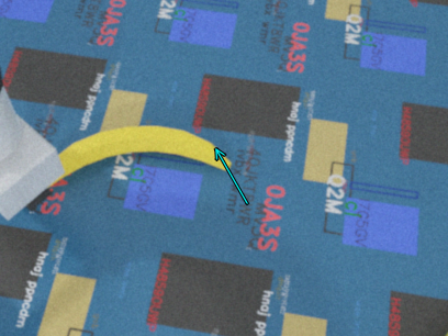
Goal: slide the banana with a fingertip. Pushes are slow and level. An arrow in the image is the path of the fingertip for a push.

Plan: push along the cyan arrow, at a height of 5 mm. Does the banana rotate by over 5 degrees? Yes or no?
Yes
